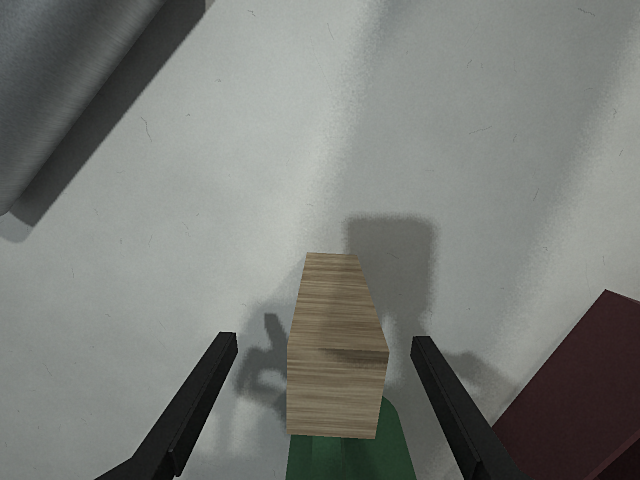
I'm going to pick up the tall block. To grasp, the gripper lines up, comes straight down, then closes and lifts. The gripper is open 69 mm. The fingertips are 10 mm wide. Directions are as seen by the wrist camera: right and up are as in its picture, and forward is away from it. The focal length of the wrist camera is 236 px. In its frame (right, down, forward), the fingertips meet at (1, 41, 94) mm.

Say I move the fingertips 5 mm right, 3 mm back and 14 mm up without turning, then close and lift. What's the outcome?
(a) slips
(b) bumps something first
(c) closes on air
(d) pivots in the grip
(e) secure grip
e

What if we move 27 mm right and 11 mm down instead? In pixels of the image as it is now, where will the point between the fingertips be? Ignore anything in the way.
(391, 372)

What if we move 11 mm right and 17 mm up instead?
(351, 301)

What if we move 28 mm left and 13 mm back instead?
(243, 360)
